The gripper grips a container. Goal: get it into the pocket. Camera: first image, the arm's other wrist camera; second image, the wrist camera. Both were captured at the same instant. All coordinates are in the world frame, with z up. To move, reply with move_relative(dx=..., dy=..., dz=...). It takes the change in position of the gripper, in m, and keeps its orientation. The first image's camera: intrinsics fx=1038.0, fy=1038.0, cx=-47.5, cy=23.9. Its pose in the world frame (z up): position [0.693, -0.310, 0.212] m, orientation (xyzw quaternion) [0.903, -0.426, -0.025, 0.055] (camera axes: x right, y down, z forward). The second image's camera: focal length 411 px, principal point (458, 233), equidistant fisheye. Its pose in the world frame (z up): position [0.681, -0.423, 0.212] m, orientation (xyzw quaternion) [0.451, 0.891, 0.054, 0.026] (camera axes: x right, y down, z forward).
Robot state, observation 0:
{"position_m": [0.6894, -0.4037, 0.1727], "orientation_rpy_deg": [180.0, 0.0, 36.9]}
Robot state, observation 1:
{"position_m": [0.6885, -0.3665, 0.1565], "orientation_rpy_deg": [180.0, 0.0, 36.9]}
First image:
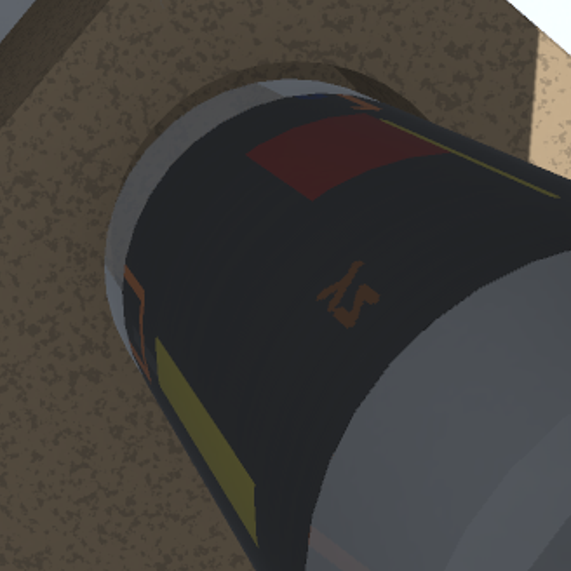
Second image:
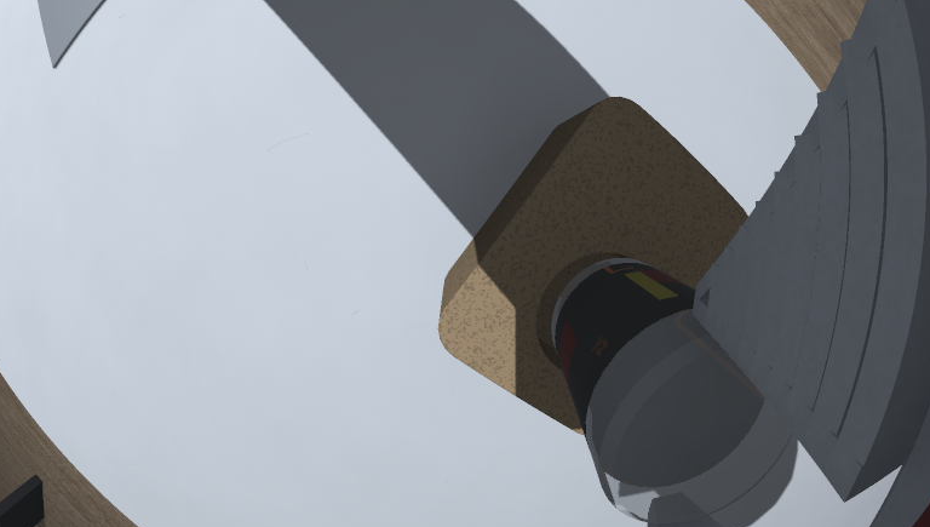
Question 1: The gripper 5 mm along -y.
move_relative(dx=0.0000, dy=-0.0050, dz=0.0000)
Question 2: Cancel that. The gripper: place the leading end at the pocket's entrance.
move_relative(dx=0.0019, dy=-0.0023, dz=-0.0039)
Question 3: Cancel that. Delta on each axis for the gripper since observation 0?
[-0.0009, 0.0372, -0.0162]
